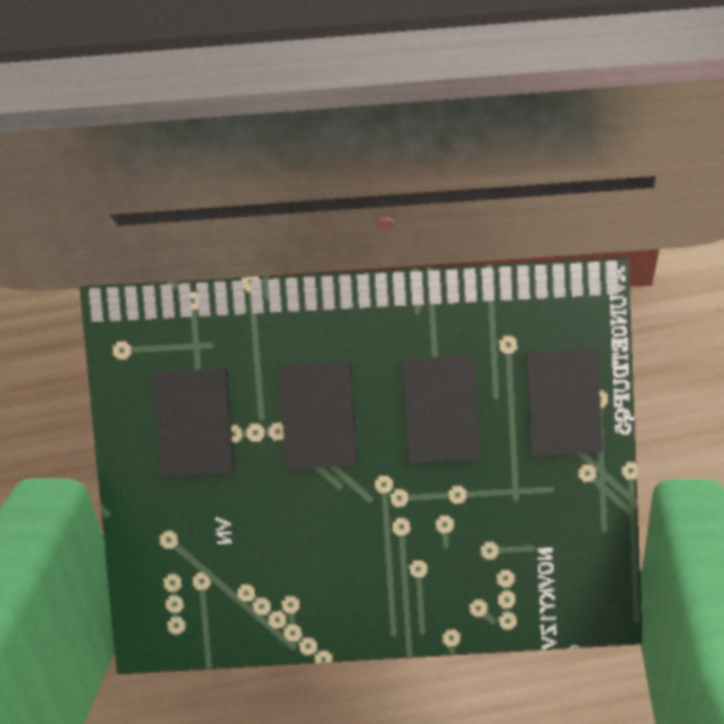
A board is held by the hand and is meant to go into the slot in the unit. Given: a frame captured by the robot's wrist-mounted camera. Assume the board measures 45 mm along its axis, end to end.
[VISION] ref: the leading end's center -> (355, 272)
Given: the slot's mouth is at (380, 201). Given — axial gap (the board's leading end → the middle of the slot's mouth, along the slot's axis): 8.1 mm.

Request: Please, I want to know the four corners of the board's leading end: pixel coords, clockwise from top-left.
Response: (88, 285), (619, 257), (617, 259), (93, 287)

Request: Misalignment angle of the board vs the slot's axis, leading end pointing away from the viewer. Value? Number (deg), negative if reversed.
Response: -24

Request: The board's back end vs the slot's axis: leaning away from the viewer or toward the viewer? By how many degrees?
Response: Away, 24°

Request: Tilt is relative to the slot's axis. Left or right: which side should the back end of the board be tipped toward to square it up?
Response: Left

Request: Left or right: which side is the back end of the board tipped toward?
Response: Right

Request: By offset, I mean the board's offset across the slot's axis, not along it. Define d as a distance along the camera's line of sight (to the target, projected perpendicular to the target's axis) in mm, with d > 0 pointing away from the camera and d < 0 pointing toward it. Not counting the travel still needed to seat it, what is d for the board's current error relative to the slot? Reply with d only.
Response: 2.1

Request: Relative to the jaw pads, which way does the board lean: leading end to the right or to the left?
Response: Left

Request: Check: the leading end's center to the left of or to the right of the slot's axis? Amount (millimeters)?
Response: Left, 2.8 mm

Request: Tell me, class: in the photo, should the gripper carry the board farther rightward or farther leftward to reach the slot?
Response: It should carry it farther rightward.

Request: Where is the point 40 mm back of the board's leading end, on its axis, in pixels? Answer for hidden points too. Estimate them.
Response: (378, 619)

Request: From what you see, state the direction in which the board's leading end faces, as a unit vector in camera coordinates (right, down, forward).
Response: [-0.05, -0.99, -0.10]

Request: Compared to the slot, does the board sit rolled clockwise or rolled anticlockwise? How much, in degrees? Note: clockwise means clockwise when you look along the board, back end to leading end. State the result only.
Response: Clockwise, 3°

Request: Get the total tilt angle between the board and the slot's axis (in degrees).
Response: 24°
